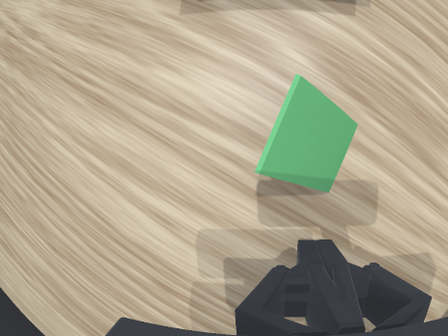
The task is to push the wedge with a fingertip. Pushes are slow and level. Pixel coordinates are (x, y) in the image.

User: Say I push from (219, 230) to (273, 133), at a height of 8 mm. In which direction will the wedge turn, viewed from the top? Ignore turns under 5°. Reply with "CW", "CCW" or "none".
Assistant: CW
